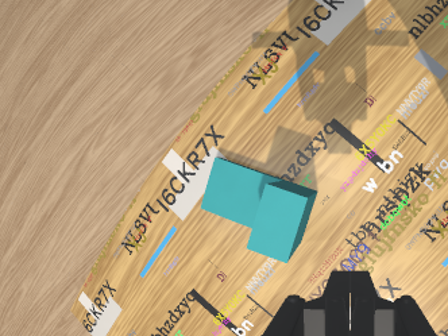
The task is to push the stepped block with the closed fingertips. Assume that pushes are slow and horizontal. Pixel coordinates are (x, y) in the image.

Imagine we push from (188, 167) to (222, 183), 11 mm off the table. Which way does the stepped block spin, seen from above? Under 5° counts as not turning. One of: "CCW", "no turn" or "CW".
no turn
